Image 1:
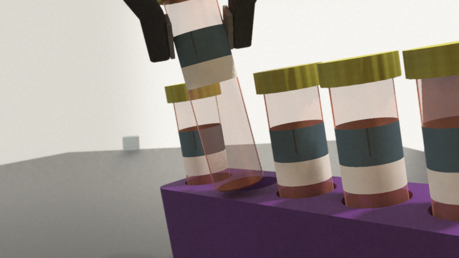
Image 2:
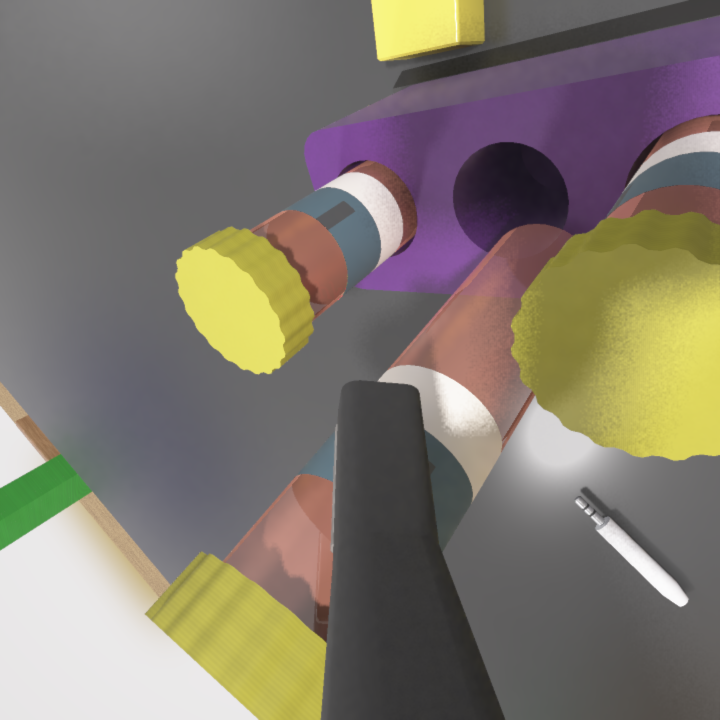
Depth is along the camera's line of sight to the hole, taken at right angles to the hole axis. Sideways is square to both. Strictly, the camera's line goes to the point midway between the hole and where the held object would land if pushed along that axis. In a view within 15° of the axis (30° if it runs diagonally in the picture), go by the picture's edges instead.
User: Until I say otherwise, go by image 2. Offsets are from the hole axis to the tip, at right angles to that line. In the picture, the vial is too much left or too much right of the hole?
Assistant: Too much right
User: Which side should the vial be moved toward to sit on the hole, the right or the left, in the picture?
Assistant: left
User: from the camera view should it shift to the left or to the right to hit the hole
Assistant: to the left
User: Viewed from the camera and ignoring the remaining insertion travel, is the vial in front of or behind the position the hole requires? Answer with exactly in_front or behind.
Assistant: behind
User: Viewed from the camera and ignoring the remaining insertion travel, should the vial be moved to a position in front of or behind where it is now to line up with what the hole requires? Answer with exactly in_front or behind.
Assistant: in_front
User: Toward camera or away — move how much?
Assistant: 4.8 mm toward the camera.
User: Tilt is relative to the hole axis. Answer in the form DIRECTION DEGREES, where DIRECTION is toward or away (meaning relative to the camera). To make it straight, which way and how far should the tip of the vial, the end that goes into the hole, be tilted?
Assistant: away 5
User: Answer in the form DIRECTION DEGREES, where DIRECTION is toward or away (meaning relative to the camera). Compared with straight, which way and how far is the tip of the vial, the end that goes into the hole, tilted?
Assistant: toward 5
